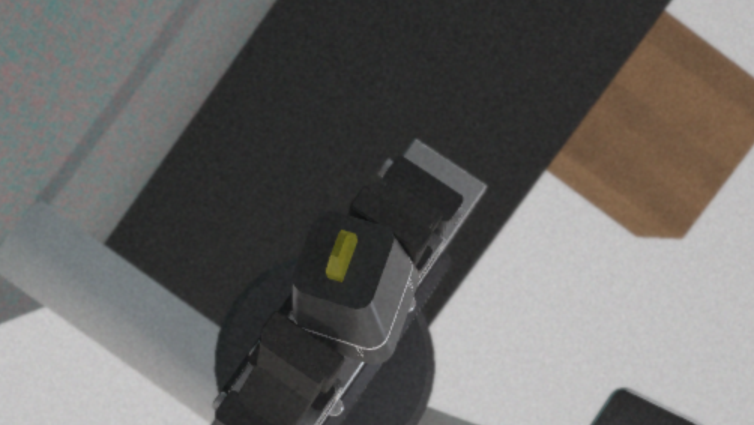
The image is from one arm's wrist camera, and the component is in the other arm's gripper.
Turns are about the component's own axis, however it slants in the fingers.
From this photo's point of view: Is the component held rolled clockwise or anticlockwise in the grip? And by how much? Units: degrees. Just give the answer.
Anticlockwise, 15°
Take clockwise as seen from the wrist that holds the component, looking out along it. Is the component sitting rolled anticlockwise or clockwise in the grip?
Clockwise
